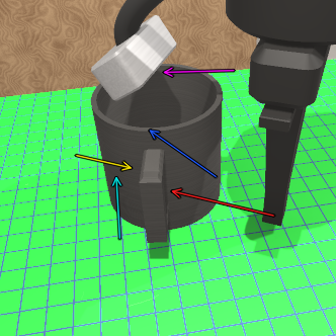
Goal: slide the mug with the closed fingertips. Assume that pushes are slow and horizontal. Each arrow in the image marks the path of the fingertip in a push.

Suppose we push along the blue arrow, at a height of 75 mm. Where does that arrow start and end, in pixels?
From (216, 176) to (150, 130)

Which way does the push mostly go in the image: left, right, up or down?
left

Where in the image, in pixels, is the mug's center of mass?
(161, 158)

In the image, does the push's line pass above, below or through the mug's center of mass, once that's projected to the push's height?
Below it

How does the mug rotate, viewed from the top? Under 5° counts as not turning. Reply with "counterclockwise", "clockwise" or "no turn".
clockwise
